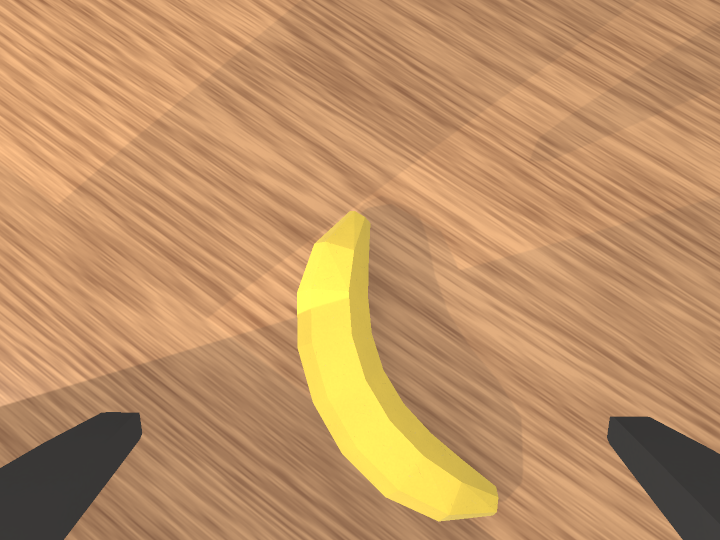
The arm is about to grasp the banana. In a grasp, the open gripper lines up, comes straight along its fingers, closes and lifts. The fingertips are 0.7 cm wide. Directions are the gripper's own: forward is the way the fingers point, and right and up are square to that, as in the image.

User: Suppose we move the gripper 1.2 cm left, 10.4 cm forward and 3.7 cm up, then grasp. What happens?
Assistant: The fingers miss it, and close on air.
